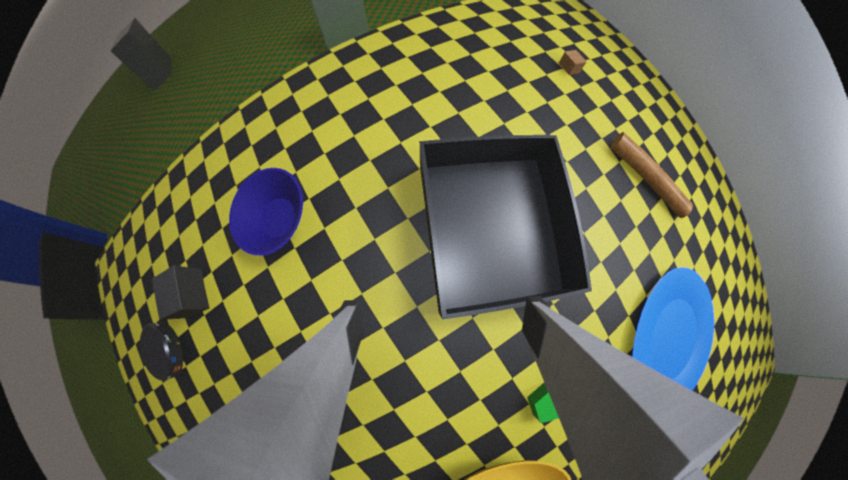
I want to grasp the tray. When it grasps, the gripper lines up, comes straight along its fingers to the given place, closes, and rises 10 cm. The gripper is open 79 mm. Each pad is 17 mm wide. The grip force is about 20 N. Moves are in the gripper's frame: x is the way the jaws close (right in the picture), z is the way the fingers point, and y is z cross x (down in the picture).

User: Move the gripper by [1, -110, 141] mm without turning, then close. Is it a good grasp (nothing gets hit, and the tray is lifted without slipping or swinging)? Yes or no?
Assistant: No
